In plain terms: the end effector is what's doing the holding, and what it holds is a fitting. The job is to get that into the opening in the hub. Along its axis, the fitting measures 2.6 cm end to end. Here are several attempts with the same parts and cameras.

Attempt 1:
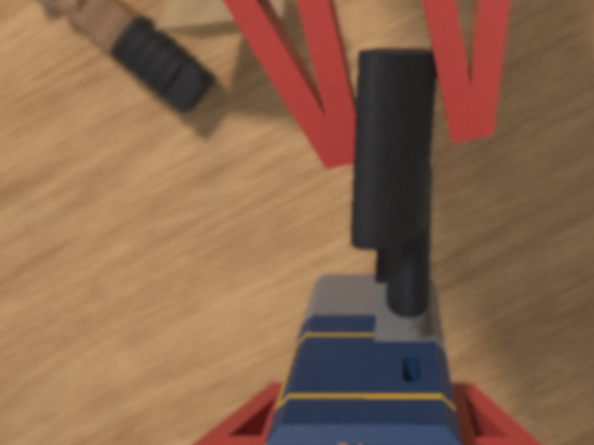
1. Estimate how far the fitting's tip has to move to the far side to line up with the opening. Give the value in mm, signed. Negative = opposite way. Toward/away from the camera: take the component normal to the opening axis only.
1

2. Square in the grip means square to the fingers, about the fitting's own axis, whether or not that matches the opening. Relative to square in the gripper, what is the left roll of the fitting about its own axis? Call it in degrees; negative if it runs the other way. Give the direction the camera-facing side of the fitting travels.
18

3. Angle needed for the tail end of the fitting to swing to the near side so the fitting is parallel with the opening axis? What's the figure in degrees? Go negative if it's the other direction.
-1
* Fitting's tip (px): [387, 275]
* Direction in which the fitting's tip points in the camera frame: [-0.05, 0.96, 0.27]

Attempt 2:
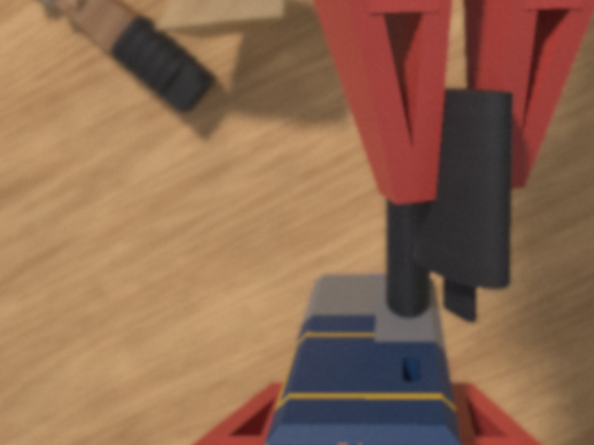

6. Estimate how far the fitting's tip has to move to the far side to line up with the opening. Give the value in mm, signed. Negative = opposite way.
3

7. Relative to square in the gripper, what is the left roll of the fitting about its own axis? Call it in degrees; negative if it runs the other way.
0

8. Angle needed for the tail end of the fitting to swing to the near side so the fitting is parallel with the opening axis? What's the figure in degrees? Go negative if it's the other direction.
1
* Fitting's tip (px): [459, 314]
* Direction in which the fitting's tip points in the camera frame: [0.02, 0.97, 0.23]

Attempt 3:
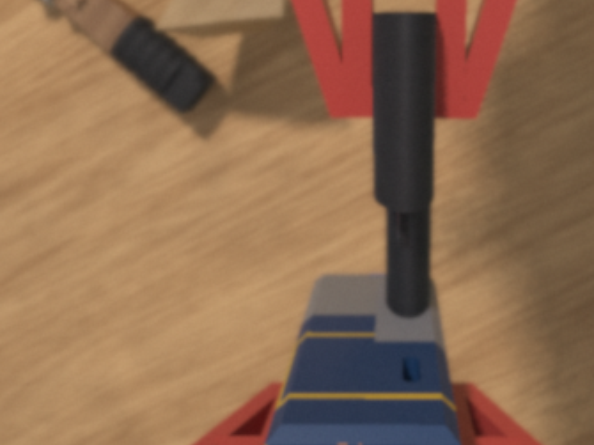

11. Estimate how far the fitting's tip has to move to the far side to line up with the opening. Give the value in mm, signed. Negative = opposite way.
1

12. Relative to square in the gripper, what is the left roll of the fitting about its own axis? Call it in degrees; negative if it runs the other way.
-3

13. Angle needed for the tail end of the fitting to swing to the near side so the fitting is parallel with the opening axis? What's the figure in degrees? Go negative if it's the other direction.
0
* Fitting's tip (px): [402, 240]
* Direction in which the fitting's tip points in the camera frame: [0.00, 0.97, 0.26]

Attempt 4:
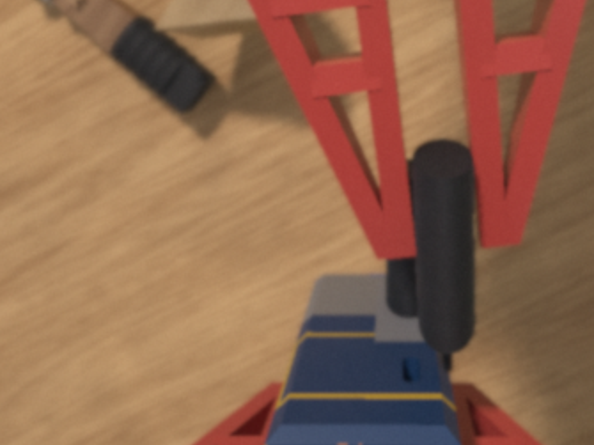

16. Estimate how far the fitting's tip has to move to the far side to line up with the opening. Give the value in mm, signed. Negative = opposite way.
-1

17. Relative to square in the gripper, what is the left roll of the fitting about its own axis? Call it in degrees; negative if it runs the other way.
2

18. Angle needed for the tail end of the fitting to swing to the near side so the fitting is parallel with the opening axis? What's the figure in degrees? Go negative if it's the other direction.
-5
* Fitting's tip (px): [447, 359]
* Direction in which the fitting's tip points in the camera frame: [0.05, 0.94, 0.34]

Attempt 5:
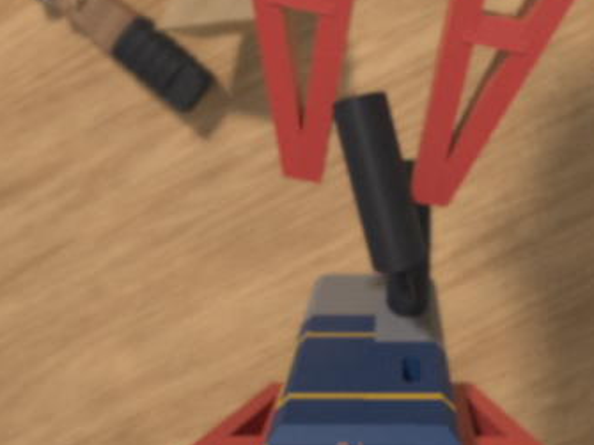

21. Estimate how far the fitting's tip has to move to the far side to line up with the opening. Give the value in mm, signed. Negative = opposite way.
-4

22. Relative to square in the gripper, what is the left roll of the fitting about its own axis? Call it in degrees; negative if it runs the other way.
3

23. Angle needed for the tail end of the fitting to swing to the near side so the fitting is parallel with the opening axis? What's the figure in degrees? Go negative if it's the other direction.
8
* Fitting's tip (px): [410, 302]
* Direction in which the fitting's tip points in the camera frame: [0.24, 0.96, 0.11]

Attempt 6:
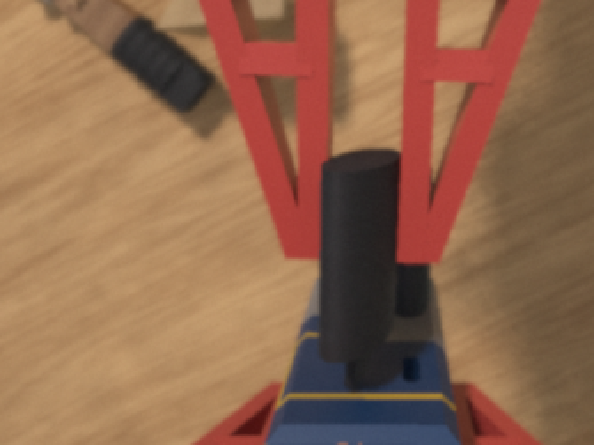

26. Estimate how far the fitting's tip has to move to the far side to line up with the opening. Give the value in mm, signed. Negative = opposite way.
5

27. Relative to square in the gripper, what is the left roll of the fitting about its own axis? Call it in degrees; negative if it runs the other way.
16

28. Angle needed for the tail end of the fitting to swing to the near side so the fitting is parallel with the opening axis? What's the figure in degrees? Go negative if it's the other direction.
0
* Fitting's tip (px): [357, 377]
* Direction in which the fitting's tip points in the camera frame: [-0.03, 0.97, 0.25]
